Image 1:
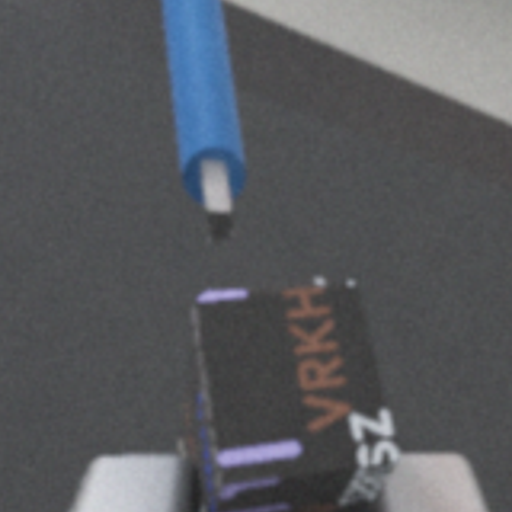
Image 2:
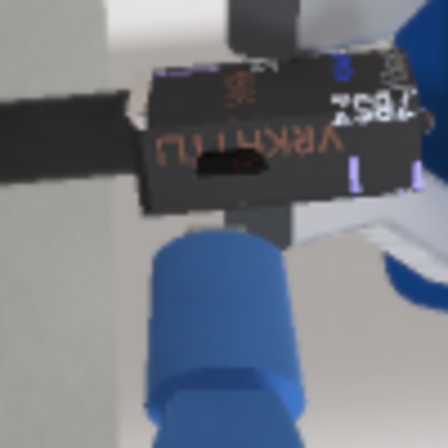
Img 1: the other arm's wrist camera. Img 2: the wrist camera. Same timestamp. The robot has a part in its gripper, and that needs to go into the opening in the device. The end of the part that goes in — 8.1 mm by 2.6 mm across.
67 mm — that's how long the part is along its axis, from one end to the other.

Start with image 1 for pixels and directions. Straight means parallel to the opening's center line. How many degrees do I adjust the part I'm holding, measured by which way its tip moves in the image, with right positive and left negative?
2°

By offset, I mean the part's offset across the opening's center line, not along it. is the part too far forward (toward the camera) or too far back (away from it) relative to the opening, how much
too far back, 0.9 mm

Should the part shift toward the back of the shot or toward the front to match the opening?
Toward the front

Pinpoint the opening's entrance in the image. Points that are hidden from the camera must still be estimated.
(250, 382)

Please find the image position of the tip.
(220, 226)

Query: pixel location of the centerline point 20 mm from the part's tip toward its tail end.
(201, 77)

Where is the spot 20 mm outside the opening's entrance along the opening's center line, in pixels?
(221, 211)

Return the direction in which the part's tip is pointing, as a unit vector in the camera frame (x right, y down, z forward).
[0.16, 0.87, -0.47]

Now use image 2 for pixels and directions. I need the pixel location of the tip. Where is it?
(217, 237)

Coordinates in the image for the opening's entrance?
(229, 162)

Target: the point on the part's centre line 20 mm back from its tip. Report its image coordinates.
(222, 331)

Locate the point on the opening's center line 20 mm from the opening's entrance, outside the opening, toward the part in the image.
(225, 240)

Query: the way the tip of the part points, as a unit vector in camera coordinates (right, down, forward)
[-0.12, -0.39, 0.91]

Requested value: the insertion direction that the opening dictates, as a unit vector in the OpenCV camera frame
[-0.07, -0.42, 0.91]

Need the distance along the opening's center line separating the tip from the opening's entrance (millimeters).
18.6

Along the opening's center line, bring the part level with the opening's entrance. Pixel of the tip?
(221, 164)

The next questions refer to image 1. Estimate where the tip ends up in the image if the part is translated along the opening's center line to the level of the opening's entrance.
(247, 386)
